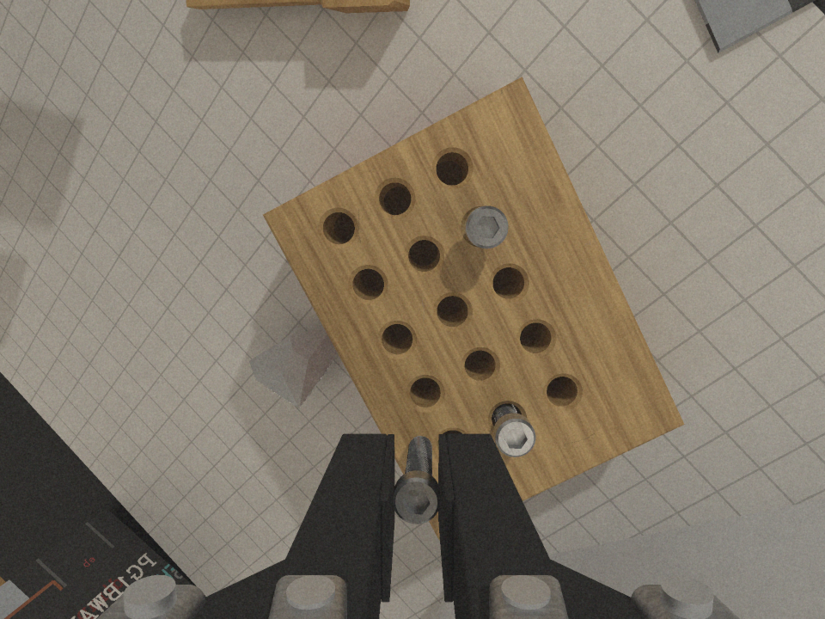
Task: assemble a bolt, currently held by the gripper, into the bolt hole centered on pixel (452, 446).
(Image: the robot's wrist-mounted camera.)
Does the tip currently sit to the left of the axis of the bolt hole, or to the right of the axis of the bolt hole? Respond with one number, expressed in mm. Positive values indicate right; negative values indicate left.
-6.8

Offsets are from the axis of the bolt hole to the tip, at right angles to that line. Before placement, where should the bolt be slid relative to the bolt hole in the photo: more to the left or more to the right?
It should be slid more to the right.

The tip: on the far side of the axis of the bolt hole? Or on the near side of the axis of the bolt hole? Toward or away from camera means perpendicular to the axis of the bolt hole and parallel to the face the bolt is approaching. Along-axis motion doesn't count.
Near side

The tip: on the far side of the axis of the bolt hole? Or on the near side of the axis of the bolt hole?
Near side

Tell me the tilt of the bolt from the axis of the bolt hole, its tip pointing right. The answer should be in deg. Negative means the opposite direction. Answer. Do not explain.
1

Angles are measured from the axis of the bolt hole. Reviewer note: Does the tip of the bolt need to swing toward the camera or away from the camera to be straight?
The tip needs to swing 4° toward the camera.

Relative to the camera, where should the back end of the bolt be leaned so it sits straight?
Away from the camera

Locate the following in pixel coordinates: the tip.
x=420, y=446

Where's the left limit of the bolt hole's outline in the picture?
x=437, y=447

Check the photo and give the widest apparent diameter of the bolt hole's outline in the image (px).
30 px

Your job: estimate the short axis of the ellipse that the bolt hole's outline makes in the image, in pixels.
29 px

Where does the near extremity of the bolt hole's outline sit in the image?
x=451, y=431

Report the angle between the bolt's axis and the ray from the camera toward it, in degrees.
17°

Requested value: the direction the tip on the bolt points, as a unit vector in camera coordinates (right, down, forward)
[0.03, -0.09, 1.00]

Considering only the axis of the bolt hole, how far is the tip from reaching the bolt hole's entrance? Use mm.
2.2 mm

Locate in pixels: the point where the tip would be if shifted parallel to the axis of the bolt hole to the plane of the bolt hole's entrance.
x=420, y=443

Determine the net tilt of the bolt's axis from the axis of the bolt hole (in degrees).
4°
